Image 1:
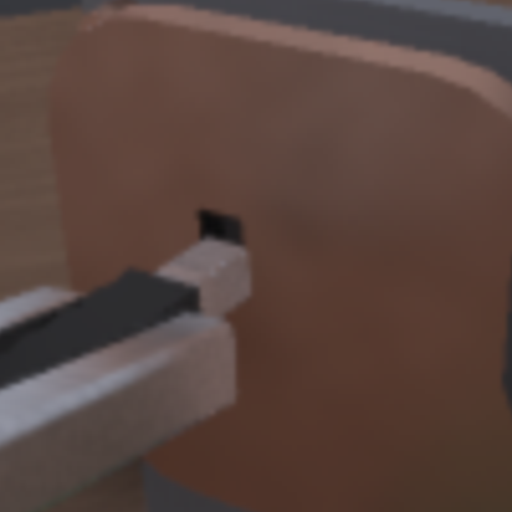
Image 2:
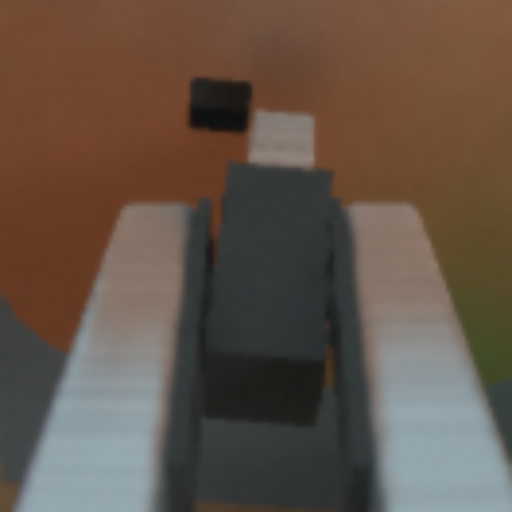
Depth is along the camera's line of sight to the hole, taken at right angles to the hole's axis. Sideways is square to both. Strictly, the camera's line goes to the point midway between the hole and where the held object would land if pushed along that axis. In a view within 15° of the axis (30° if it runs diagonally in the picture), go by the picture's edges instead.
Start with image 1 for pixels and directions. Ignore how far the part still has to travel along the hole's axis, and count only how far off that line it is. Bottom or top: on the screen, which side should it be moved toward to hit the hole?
top
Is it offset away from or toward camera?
Toward
